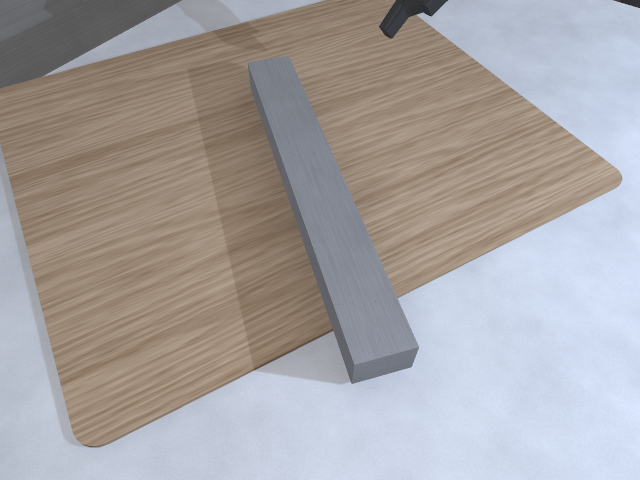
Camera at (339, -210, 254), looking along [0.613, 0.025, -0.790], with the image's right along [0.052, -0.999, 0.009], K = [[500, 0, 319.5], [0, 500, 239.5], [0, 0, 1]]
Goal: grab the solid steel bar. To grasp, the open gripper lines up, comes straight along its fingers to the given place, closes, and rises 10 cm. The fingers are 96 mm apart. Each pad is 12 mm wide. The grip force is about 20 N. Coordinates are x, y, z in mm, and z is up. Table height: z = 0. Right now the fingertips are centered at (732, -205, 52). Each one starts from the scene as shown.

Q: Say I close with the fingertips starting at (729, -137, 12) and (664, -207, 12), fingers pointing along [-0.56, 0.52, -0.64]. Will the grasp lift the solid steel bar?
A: No

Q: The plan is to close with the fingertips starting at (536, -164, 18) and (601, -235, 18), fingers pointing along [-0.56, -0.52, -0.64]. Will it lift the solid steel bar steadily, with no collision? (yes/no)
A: no
